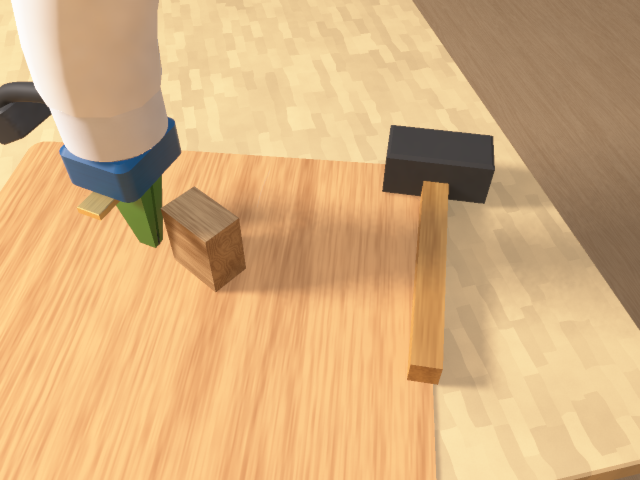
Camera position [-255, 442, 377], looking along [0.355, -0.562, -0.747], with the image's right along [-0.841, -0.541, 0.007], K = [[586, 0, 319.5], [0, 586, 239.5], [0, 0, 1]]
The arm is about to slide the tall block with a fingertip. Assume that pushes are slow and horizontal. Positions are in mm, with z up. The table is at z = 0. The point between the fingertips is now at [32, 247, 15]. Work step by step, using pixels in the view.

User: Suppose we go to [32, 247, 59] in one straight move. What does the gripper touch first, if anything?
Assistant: Path of the gripper's tip: [151, 241] to [139, 204]
Height above the table: 15 mm to 59 mm
Nothing is in the way.
Answer: Nothing
